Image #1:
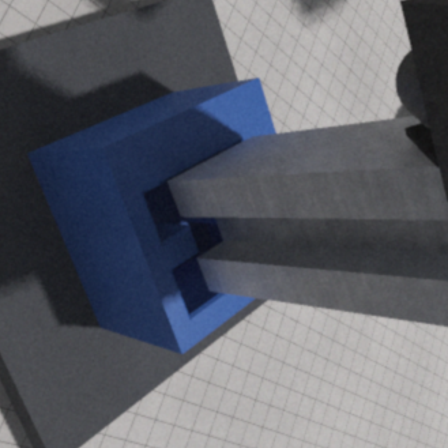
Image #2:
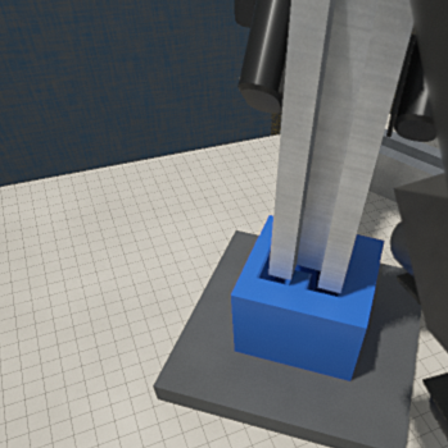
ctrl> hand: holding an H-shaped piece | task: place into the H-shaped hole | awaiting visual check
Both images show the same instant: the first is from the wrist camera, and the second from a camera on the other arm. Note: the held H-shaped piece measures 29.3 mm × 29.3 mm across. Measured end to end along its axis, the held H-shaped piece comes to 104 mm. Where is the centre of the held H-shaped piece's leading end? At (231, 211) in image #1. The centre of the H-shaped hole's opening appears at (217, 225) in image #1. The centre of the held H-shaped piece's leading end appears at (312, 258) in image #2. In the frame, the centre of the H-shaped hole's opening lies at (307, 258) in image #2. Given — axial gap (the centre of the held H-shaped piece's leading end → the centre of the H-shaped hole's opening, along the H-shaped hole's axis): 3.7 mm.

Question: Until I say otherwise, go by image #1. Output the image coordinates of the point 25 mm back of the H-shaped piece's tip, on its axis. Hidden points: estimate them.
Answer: (302, 211)
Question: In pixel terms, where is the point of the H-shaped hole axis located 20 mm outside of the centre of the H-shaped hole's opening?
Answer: (272, 229)
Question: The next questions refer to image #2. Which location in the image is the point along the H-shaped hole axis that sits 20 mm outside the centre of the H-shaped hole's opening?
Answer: (311, 222)
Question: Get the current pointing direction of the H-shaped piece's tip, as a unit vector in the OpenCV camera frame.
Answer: [-0.10, 0.63, 0.77]
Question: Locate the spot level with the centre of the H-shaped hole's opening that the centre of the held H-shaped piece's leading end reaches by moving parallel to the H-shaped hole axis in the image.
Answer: (312, 265)
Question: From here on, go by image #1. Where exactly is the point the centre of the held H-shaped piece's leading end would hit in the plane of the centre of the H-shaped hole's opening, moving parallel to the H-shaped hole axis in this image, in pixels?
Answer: (222, 210)
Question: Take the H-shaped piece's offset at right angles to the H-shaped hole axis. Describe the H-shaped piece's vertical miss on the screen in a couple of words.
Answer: Too far up
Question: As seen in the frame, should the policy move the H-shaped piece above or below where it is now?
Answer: Below
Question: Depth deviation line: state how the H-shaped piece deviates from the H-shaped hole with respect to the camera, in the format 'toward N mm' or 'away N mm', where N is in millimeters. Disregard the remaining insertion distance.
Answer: away 1.3 mm
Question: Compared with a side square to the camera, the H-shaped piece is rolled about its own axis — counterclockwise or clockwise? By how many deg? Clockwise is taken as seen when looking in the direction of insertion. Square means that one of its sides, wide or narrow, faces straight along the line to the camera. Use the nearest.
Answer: 26° counterclockwise
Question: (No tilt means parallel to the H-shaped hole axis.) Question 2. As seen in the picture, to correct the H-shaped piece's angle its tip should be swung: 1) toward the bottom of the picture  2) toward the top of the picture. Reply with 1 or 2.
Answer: 2
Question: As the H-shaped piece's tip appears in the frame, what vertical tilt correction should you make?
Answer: Tip tilted up
